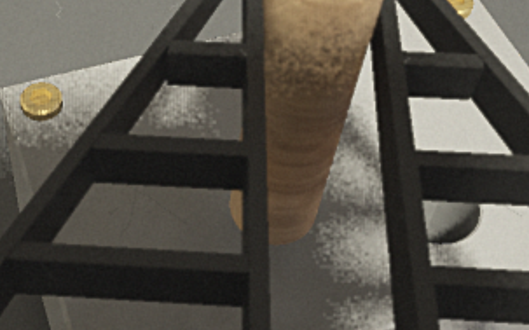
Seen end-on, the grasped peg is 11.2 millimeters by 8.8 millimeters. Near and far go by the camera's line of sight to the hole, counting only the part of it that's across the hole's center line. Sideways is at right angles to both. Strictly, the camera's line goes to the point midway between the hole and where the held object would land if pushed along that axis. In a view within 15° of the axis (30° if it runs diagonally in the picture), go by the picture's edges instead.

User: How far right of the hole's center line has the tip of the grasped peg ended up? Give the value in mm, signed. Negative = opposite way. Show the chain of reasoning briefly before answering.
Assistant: Tip at (272, 206), hole at (433, 202)
Gap along the axis ≈ 6.8 mm
Pushed straight in, it lands at (267, 233)
Its miss has a component of 148.9 px left
Scale that way ≈ 7.57 px/mm
Offset = 148.9 / 7.57 = 19.7 mm
Final answer: -19.7
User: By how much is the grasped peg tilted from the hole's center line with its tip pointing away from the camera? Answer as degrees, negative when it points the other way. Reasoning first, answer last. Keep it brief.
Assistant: If it were straight, the grasped peg would be seen about 33° from end-on
It's seen about 30° from end-on
Its top leans 33 - 30 = 3° closer to the camera, so its tip points farther from the camera
Final answer: 3
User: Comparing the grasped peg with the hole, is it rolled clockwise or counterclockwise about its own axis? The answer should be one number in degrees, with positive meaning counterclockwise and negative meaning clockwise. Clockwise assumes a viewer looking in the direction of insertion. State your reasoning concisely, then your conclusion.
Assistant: Across its tip, its midline runs from (229, 203) to (316, 208)
Matched to the hole, that would run from (232, 217) to (312, 195)
So it's rolled about 21° clockwise
Final answer: -21
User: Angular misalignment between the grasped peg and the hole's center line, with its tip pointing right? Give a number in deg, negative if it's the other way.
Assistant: -1
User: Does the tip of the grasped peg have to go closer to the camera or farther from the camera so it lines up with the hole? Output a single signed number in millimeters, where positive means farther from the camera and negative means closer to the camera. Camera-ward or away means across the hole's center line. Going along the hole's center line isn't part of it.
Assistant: 13.3
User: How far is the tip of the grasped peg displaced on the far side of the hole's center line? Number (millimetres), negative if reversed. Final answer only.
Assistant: -13.3
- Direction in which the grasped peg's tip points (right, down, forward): [0.01, 0.58, 0.81]
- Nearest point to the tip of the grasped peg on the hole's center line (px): (445, 174)
